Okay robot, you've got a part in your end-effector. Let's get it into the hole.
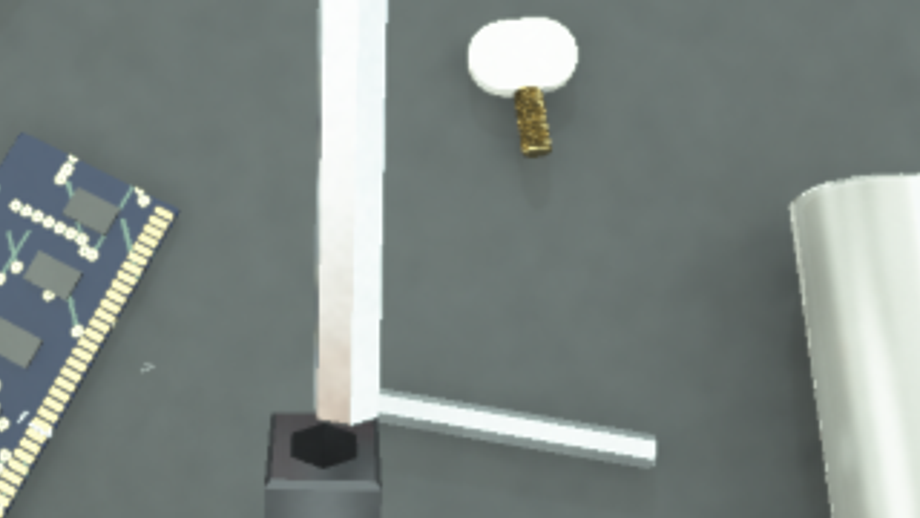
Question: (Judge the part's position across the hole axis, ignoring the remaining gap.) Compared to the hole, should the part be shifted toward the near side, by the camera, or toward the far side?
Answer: Toward the near side, 1.1 mm.

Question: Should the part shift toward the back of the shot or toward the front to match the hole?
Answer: Toward the front

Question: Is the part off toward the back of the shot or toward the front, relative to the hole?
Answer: Toward the back

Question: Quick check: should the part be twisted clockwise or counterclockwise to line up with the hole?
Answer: clockwise

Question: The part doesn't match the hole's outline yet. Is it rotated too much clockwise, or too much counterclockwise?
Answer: It's rotated too much counterclockwise.

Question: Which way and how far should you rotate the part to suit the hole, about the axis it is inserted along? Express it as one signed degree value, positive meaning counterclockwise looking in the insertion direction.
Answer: -8.4°

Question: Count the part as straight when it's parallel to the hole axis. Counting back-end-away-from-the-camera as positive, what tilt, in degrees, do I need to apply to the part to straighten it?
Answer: -12.2 degrees

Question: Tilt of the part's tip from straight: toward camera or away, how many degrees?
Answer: Toward, 12.2°

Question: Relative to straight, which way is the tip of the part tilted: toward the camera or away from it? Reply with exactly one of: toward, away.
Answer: toward

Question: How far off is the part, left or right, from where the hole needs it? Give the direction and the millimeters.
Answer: 1.4 mm right
